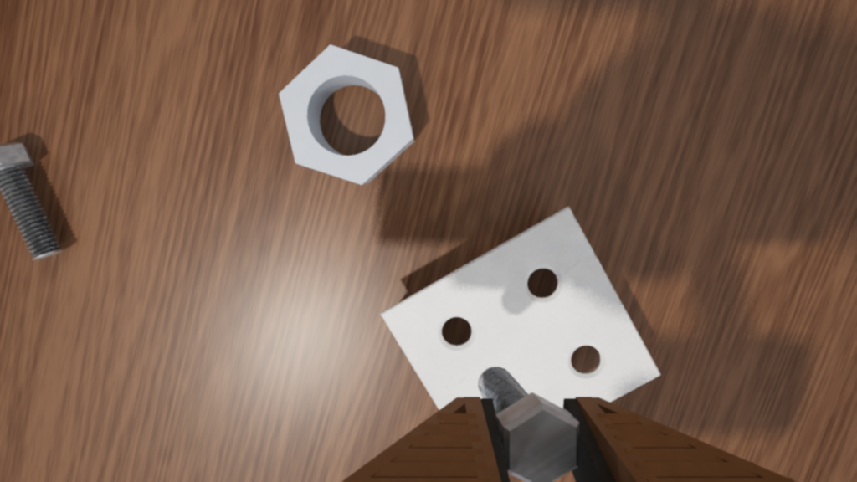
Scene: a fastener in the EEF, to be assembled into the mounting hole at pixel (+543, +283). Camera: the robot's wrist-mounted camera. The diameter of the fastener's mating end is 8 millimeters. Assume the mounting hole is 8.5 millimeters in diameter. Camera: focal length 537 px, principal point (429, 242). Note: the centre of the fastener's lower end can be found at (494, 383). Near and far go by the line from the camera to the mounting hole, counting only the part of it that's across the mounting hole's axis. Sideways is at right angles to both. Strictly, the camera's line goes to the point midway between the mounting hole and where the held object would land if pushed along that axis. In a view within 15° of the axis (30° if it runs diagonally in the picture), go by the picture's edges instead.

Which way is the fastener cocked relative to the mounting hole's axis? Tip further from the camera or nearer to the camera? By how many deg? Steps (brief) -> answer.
Tip at (494, 383)
30 mm back along its center line: (537, 441)
If it were straight, that would be at (517, 456)
The difference has a component of 2.1 px nearer to the camera
At about 5.77 px/mm, that's 2.1 / 5.77 = 0.4 mm
Its rear end leans asin(0.4 / 30) = 1° that way, so its tip points further from the camera
=> 1° further
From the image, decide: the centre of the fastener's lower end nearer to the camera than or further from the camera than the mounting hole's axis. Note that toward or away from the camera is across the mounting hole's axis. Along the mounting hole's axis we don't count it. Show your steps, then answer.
Tip at (494, 383), mounting hole at (543, 283)
Gap along the axis ≈ 31.3 mm
Pushed straight in, it lands at (481, 338)
Its miss has a component of 17.0 px further from the camera
Scale that way ≈ 3.54 px/mm
Offset = 17.0 / 3.54 = 4.8 mm
=> Further
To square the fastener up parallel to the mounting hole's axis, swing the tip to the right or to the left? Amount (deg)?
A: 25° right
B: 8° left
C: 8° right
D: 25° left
C
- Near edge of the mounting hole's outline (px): (535, 270)
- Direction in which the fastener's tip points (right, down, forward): [-0.11, -0.06, 0.99]
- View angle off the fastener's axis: 22°
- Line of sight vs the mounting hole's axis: 17°
